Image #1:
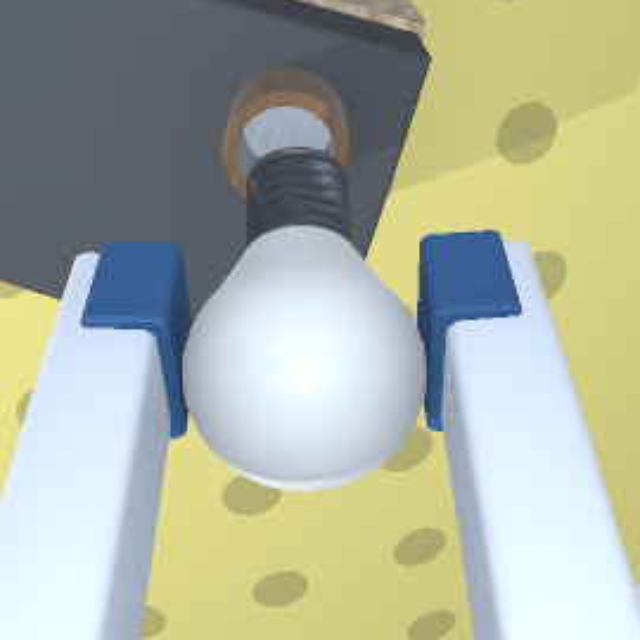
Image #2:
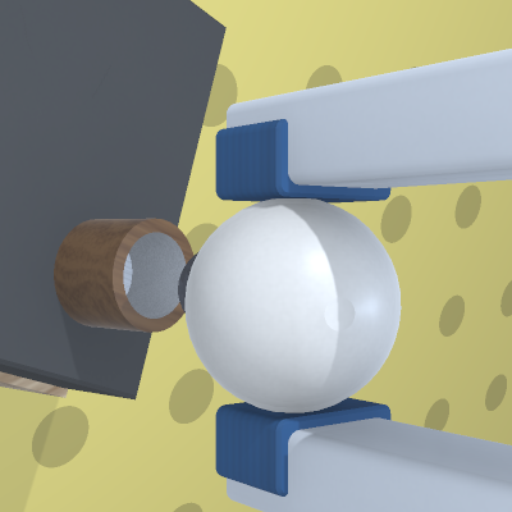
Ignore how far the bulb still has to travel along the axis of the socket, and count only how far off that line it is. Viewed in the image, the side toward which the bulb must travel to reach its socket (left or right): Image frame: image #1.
Left

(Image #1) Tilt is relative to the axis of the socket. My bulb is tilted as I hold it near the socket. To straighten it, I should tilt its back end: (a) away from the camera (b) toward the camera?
b

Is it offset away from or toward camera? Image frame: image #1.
Toward

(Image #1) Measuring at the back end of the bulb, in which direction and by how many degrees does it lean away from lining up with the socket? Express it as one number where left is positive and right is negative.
-3°

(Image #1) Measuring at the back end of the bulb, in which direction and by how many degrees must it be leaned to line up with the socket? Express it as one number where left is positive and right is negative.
+3°

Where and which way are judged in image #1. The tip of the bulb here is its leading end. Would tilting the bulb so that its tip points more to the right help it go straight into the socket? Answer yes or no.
yes
